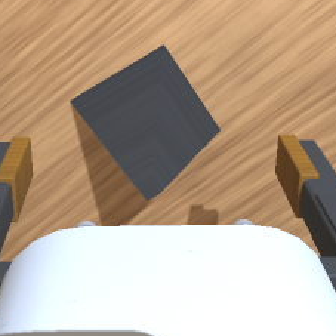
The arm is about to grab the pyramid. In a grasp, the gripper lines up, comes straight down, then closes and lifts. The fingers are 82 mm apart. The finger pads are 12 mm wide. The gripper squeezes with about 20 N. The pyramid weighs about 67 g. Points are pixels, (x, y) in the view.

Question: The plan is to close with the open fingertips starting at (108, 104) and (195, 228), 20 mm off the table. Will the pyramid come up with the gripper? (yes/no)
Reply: yes
